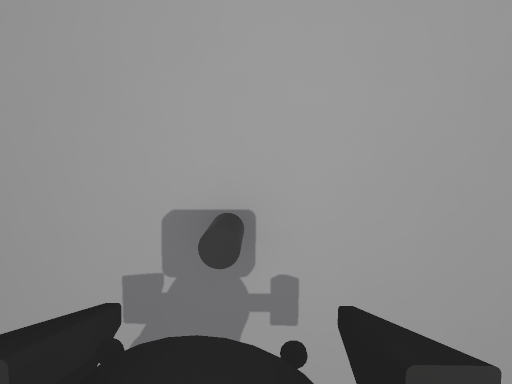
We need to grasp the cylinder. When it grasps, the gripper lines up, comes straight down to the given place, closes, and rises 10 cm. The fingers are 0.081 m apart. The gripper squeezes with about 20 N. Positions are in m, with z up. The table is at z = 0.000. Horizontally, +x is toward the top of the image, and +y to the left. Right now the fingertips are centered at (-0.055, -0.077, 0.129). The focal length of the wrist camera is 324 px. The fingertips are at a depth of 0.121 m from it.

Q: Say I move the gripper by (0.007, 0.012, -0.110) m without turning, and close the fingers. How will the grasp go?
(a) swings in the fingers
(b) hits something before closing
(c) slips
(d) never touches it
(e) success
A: e

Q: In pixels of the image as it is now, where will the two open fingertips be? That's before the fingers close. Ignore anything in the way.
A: (168, 229) and (282, 231)

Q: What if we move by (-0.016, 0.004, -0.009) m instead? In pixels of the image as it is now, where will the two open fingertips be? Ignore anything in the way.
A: (123, 340) and (322, 343)

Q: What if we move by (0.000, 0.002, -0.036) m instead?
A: (148, 278) and (315, 280)

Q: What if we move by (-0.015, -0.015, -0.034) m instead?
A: (183, 308) and (350, 310)

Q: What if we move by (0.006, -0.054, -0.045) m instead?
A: (263, 260) and (422, 262)

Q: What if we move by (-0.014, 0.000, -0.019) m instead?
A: (141, 323) and (326, 326)

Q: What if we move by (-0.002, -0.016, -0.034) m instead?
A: (184, 282) and (352, 284)
